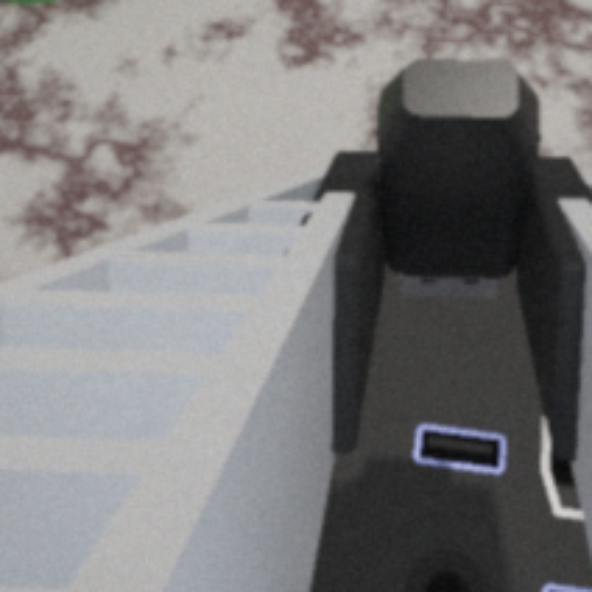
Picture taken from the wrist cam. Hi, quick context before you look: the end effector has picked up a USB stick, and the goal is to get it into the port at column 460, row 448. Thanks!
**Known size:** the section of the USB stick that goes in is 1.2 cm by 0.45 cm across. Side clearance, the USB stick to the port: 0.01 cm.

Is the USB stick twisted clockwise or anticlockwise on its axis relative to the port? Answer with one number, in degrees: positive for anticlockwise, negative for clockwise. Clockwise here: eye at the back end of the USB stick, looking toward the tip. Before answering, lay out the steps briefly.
Across its tip, its midline runs from (401, 279) to (496, 282)
Matched to the port, that would run from (401, 275) to (496, 285)
So it's rolled about 5° anticlockwise
Final answer: 5

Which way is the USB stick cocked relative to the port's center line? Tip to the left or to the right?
right

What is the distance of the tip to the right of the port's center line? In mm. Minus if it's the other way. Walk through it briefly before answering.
Tip at (448, 280), port at (460, 448)
Gap along the axis ≈ 39.2 mm
Pushed straight in, it lands at (422, 412)
Its miss has a component of 45.5 px to the left
Scale that way ≈ 6.59 px/mm
Offset = 45.5 / 6.59 = 6.9 mm
Final answer: -6.9

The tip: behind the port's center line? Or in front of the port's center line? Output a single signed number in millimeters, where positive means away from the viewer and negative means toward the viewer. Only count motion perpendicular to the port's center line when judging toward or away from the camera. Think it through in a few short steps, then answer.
Tip at (448, 280), port at (460, 448)
Gap along the axis ≈ 39.2 mm
Pushed straight in, it lands at (422, 412)
Its miss has a component of 25.0 px away from the viewer
Scale that way ≈ 6.18 px/mm
Offset = 25.0 / 6.18 = 4.0 mm
Final answer: 4.0

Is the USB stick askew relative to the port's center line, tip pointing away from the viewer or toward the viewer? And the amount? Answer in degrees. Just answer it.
away, 11°
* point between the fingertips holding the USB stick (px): (451, 220)
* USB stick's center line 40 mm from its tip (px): (458, 128)
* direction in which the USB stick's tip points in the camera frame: [0.00, 0.48, 0.88]
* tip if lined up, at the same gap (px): (496, 321)
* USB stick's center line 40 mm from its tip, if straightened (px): (491, 69)
